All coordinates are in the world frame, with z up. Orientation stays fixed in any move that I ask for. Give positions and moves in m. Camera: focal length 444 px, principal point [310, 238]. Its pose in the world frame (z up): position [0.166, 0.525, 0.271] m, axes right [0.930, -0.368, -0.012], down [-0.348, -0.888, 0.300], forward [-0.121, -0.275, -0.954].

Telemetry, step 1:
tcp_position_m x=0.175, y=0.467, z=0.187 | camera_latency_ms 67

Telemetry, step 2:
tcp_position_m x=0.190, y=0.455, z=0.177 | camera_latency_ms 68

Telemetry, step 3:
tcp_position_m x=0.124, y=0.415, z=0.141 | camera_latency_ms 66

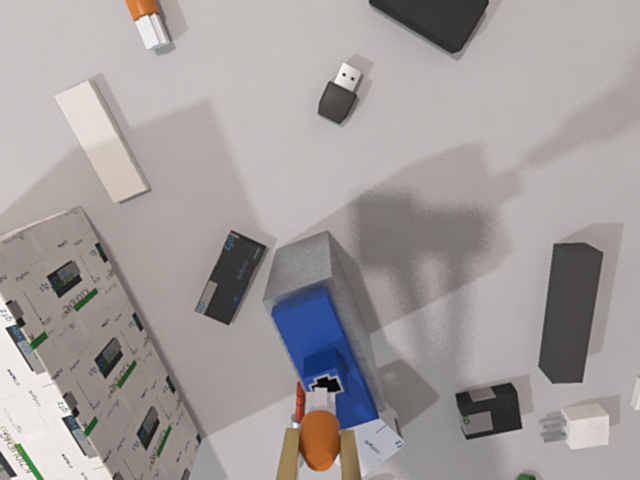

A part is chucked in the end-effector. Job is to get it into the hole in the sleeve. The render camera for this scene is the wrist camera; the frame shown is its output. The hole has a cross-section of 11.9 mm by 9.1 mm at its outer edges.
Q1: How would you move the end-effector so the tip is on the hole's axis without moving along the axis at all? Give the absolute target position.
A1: x=0.125, y=0.410, z=0.141

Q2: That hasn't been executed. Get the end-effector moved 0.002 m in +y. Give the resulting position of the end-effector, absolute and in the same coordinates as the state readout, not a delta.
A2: x=0.124, y=0.417, z=0.141

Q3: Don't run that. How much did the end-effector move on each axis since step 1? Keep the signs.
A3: x=-0.051, y=-0.052, z=-0.046
